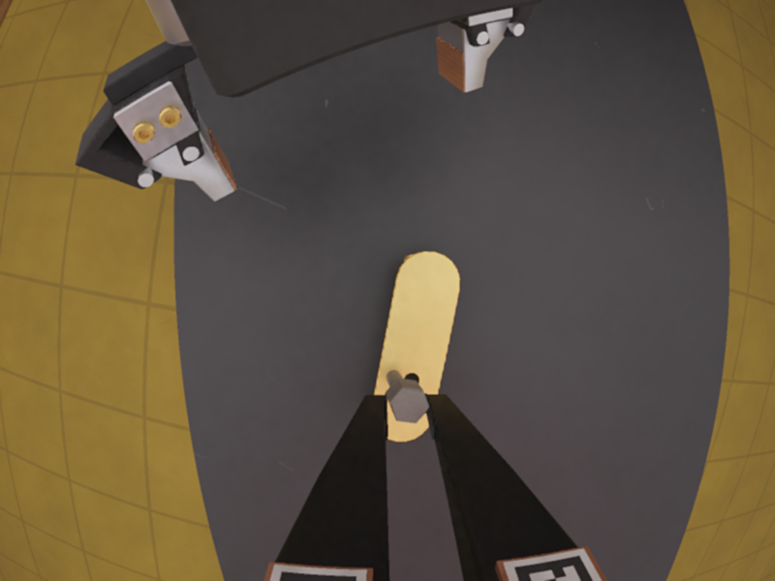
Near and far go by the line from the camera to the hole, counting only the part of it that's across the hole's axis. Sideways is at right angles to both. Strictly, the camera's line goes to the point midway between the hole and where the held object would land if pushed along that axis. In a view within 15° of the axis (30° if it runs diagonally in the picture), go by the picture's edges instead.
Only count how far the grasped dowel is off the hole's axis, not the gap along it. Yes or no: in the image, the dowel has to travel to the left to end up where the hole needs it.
No

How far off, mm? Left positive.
6.6 mm

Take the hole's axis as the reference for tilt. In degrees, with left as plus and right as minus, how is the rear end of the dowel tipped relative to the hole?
-3°

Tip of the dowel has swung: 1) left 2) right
1

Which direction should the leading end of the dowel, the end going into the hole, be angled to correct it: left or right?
right

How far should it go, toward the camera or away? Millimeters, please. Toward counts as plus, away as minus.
-5.2 mm

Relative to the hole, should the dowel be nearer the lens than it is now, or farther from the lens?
Farther

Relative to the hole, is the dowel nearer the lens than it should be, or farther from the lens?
Nearer
